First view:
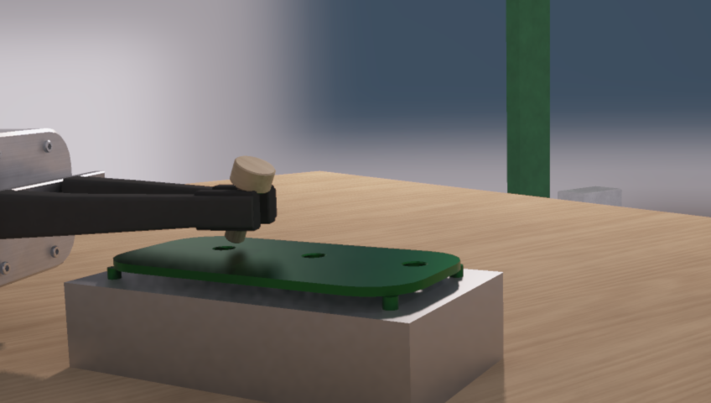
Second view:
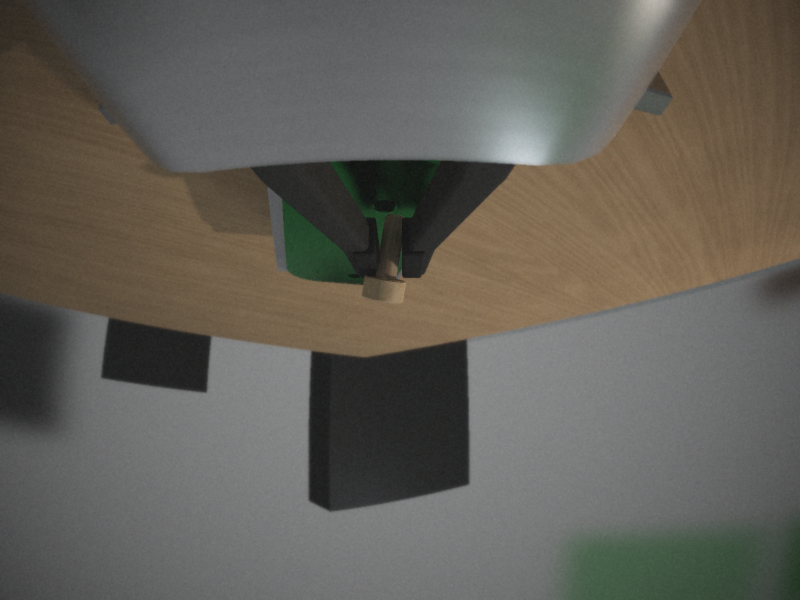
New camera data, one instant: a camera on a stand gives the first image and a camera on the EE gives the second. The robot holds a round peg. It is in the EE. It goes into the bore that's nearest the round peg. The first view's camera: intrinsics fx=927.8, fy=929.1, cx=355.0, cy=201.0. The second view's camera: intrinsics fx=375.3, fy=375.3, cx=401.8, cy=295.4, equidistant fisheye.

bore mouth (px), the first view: (224, 248)
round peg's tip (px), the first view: (233, 239)
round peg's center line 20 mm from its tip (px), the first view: (247, 192)
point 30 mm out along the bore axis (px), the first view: (220, 168)
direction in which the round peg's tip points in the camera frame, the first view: [-0.30, 0.88, 0.37]
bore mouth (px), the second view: (384, 206)
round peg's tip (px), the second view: (396, 215)
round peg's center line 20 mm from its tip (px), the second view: (387, 268)
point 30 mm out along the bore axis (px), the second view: (383, 283)
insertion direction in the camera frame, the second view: [0.00, -0.96, 0.29]
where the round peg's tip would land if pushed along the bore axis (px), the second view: (396, 209)
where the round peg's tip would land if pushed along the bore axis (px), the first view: (234, 246)

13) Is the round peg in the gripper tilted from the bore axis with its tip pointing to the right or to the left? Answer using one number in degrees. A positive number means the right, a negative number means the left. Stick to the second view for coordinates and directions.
+9

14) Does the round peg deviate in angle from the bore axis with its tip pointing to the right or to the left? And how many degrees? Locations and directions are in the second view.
9° right

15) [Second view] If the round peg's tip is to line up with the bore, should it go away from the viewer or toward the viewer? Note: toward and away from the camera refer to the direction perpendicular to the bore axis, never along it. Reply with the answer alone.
toward

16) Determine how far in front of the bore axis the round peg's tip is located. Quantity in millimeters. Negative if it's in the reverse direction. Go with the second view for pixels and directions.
-2.2

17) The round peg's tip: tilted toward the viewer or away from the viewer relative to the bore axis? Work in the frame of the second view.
toward

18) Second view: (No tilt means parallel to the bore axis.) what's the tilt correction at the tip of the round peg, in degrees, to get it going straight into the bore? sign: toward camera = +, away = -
-23°

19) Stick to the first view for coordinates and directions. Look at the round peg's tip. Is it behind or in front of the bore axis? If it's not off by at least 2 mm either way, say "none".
behind

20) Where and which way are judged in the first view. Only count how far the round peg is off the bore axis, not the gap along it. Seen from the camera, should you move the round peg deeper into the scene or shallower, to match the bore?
Shallower
